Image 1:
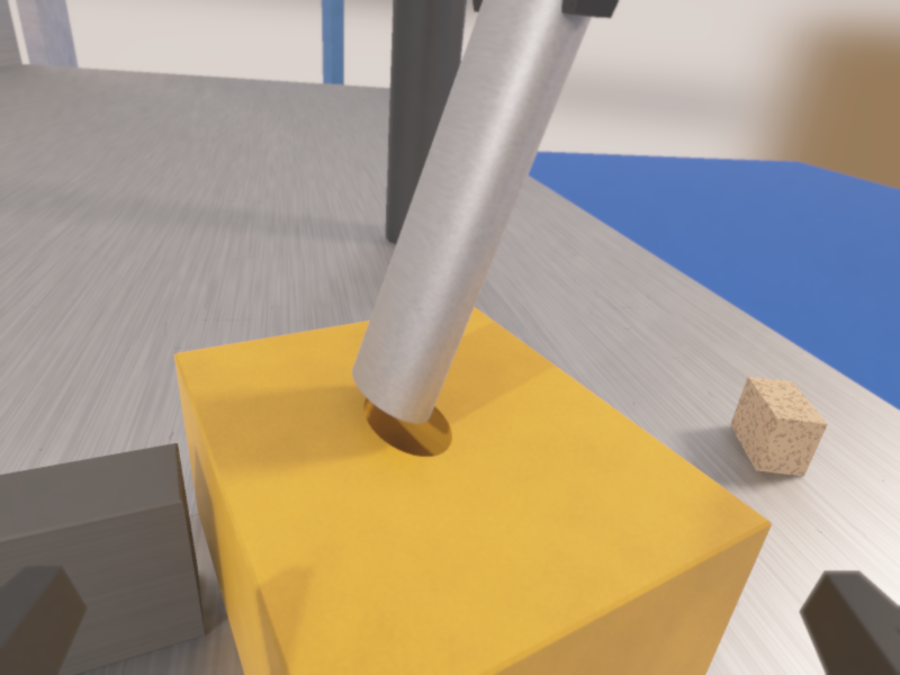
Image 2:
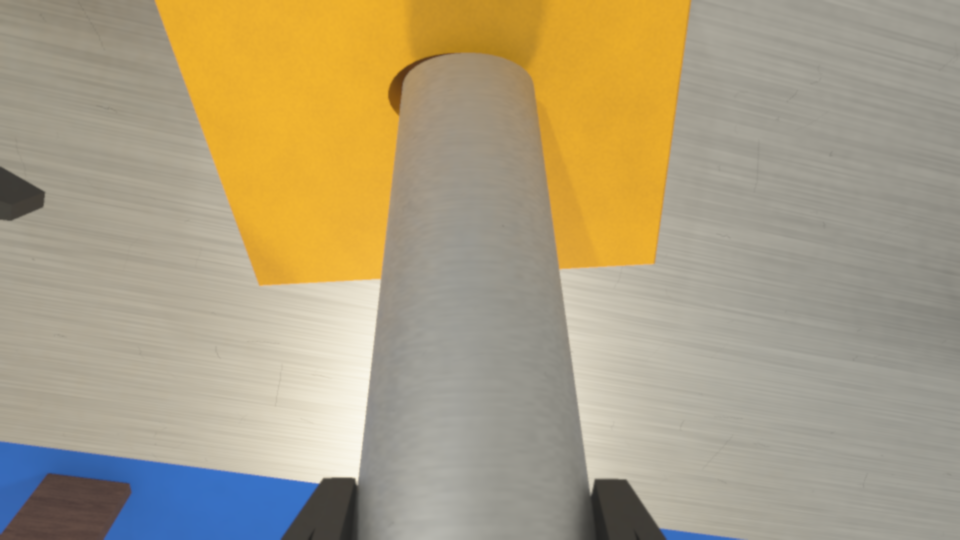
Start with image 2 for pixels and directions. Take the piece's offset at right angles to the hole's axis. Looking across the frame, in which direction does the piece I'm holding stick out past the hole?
To the right.
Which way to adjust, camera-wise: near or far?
Far.
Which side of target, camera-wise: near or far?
Near.
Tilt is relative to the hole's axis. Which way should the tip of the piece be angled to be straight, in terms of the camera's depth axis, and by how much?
Away from the camera, 19°
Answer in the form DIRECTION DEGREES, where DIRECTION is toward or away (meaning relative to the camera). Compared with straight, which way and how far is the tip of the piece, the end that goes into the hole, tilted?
toward 19
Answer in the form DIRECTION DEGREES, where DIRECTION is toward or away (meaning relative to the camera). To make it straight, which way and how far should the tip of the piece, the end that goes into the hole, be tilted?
away 19
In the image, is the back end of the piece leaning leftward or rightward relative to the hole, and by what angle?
Rightward, 4°
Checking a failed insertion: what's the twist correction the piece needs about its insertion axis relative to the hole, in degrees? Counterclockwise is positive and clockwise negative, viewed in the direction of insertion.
4°
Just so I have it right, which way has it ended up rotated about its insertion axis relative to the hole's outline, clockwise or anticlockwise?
Clockwise
